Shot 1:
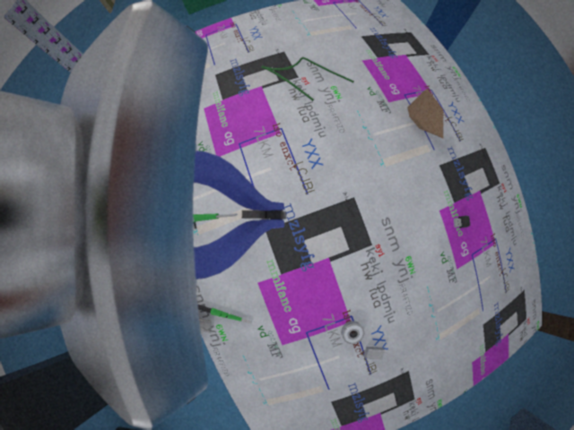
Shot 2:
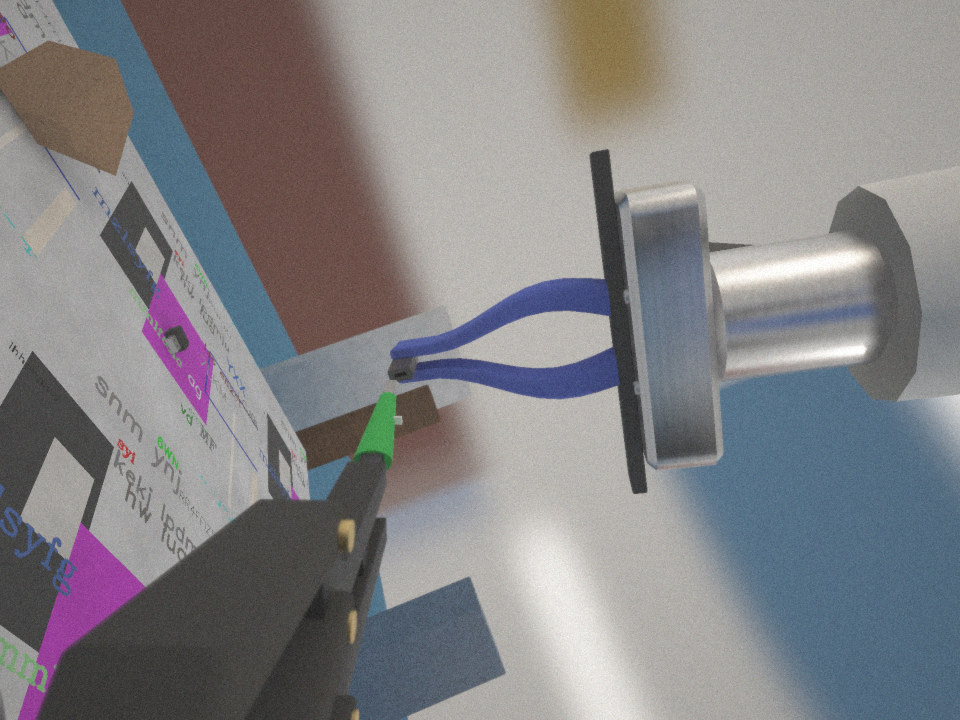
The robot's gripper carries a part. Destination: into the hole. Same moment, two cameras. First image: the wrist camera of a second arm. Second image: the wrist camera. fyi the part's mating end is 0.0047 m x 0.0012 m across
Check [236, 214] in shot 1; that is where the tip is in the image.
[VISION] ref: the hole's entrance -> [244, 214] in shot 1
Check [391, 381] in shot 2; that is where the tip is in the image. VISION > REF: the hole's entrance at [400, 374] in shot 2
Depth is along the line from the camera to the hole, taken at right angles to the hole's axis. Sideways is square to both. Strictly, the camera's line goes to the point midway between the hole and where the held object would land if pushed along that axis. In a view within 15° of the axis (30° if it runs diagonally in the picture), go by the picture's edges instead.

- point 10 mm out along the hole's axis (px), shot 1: [230, 214]
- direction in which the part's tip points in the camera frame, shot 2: [-0.05, -0.34, 0.94]
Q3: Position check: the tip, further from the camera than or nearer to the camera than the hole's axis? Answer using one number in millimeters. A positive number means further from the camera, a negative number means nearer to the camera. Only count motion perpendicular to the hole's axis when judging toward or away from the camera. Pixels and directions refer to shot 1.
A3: 2.4
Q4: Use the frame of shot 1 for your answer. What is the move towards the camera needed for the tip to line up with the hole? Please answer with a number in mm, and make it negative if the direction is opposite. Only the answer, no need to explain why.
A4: 2.4
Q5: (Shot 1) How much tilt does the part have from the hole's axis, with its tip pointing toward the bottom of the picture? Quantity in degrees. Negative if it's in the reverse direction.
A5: -5
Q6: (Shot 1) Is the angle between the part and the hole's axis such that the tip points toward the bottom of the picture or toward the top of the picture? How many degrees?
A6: 5 deg up
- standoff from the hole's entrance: 6.9 mm
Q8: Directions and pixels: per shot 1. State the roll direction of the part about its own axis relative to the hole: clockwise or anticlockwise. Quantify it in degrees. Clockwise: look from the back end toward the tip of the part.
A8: 15 deg clockwise
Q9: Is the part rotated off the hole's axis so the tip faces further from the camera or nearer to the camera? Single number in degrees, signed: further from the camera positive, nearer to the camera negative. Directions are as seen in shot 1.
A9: 1
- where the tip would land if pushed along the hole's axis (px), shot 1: [246, 214]
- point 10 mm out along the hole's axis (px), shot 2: [397, 382]
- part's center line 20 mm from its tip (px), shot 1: [210, 216]
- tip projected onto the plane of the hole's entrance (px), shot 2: [394, 376]
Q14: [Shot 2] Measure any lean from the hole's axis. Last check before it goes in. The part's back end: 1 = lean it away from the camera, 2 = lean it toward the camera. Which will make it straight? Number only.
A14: 2
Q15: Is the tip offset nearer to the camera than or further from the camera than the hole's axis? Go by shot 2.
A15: further
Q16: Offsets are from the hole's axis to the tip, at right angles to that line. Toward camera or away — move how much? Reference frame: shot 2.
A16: 1.3 mm toward the camera.
